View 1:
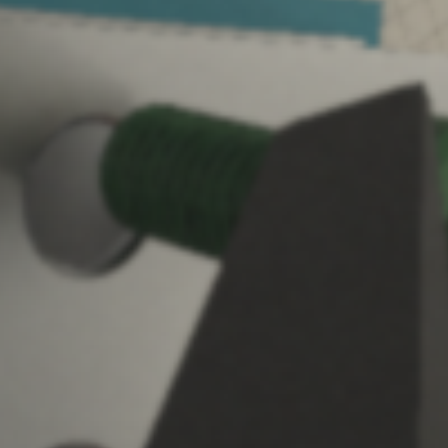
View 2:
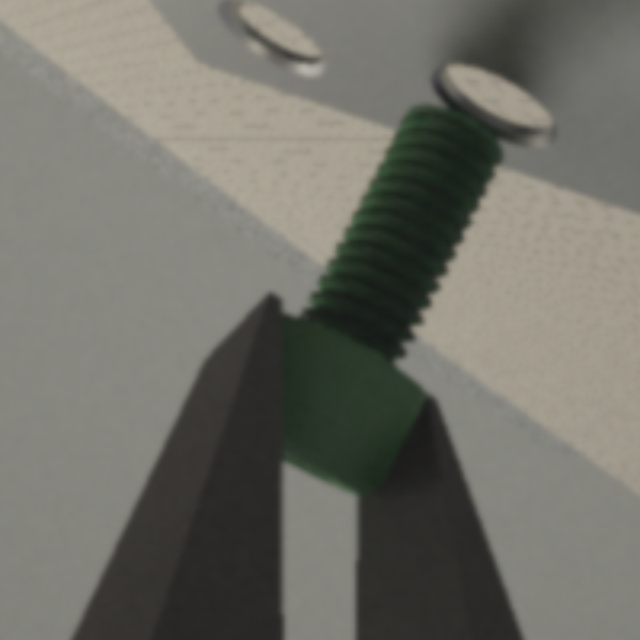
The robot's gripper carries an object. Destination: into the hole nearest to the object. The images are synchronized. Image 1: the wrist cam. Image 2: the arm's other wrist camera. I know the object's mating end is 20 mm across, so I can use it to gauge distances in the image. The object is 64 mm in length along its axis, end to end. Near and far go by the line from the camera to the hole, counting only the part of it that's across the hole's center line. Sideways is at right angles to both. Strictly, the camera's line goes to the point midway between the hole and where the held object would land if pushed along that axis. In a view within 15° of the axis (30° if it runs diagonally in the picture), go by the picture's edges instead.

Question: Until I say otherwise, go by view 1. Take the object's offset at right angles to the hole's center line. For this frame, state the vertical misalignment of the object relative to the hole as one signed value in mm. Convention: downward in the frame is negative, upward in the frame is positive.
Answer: +6.5 mm
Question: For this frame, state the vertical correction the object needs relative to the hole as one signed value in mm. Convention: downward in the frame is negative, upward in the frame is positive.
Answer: -6.5 mm
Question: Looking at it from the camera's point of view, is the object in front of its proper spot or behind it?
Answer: behind
